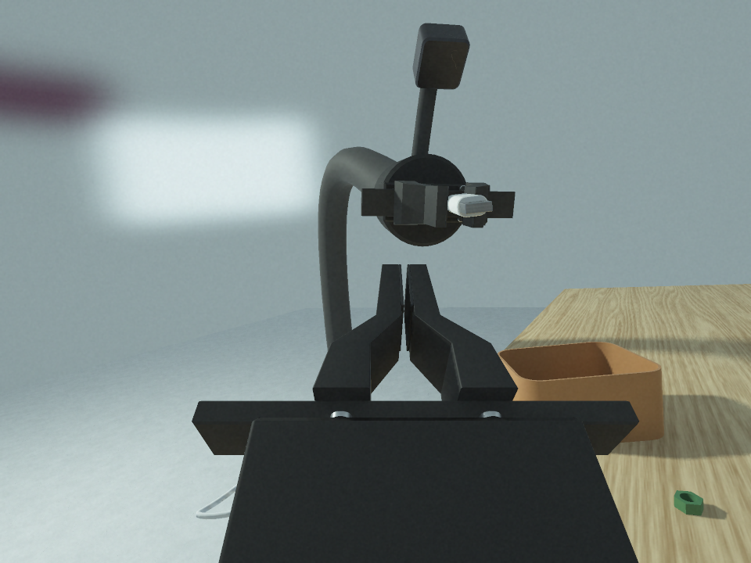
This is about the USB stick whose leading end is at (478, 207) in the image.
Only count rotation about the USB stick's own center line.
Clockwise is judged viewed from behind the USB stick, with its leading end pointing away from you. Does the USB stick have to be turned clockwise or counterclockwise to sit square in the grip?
counterclockwise

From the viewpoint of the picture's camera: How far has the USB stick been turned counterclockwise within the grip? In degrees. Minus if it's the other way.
7.6
